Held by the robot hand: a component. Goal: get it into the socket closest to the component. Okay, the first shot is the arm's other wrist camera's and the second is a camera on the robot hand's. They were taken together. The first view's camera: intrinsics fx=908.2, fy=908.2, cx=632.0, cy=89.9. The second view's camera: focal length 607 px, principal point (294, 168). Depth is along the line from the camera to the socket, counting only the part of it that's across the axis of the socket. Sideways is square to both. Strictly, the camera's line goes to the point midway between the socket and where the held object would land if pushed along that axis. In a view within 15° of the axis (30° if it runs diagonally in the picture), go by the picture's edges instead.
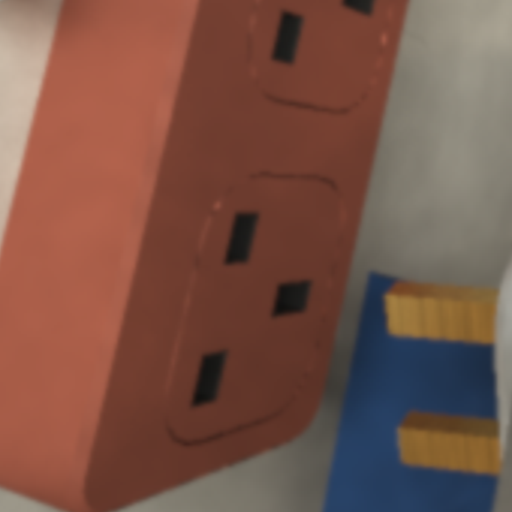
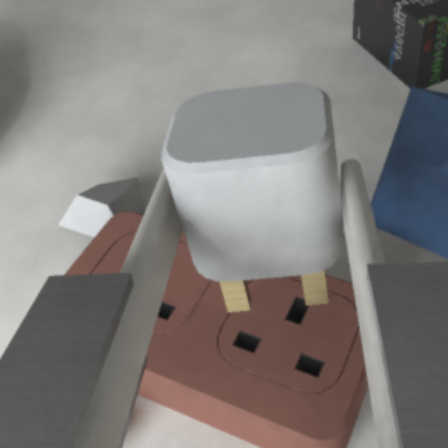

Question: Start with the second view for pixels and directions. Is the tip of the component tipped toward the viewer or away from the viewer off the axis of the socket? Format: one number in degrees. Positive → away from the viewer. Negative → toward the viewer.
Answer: -9
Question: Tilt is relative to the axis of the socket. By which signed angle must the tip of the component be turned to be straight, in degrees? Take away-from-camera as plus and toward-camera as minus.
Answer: +9°
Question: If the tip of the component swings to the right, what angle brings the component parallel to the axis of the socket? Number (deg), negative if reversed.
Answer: -4
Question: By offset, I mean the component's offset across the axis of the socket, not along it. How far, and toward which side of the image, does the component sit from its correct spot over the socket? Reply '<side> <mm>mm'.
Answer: left 2.0mm
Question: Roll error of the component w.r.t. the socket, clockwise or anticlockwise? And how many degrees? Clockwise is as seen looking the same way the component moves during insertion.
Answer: 24° anticlockwise
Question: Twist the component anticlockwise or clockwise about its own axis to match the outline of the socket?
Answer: clockwise
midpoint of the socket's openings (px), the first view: (264, 302)
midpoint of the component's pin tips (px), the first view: (421, 337)
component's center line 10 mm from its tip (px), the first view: (483, 343)
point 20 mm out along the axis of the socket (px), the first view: (369, 330)
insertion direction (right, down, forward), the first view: [-0.95, -0.17, 0.27]
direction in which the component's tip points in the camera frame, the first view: [-0.99, -0.04, 0.16]
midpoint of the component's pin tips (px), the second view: (278, 278)
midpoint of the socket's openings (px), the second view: (289, 328)
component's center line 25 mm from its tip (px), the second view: (266, 214)
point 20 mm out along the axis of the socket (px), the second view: (286, 295)
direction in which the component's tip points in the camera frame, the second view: [0.12, 0.80, 0.59]
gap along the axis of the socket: 30.1 mm
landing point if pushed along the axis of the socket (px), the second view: (283, 331)
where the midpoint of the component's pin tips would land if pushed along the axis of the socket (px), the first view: (260, 294)
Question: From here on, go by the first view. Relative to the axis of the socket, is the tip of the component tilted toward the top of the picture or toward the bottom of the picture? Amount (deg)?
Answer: 9° down
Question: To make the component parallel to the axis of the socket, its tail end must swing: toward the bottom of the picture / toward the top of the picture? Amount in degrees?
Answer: 9° down
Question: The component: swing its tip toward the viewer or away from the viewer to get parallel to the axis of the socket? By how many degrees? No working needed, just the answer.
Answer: 4° away
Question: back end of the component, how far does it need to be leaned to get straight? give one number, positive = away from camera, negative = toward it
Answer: -4°
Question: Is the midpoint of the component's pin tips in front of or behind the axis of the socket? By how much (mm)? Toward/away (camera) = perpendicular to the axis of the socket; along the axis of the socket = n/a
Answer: 1.8 mm in front
